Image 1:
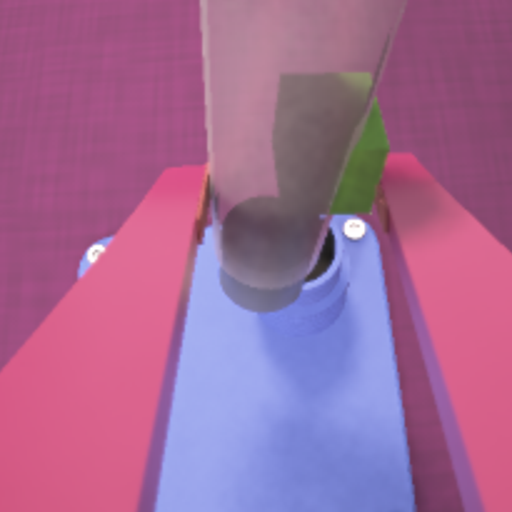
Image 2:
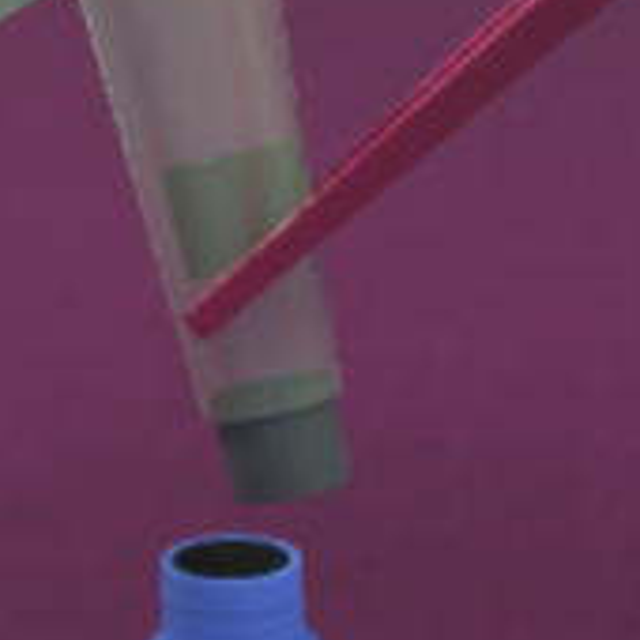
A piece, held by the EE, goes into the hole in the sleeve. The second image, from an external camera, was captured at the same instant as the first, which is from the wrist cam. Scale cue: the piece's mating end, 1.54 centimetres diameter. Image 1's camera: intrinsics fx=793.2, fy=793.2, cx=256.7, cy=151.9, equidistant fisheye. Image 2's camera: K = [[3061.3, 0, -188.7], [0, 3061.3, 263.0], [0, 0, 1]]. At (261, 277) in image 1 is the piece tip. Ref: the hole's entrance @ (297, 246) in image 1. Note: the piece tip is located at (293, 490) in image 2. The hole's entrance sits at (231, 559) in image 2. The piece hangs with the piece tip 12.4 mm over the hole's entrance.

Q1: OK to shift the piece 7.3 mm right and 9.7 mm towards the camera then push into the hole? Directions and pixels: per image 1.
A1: Not yet. That move goes the wrong way. Swing the piece's top 8.9° left and 13.1° towards the camera, pivoting on its leading end. Shift the piece 7.3 mm right and 9.7 mm away from the camera. Then slide it straight in.
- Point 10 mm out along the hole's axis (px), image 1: (296, 228)
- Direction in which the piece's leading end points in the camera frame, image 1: [-0.07, 0.65, 0.76]
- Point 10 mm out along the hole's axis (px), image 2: (228, 486)
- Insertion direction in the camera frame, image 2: [0.06, 0.97, 0.25]
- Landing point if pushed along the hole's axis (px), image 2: (295, 582)
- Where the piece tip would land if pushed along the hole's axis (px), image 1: (265, 297)
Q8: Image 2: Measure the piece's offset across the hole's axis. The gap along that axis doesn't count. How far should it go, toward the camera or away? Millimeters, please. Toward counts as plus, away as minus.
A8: -8.9 mm
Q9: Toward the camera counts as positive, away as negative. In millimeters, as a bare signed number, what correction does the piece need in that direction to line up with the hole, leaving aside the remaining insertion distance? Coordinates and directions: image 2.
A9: -8.9
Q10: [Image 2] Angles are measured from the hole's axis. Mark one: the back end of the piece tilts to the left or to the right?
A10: left
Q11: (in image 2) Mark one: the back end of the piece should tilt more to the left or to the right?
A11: right
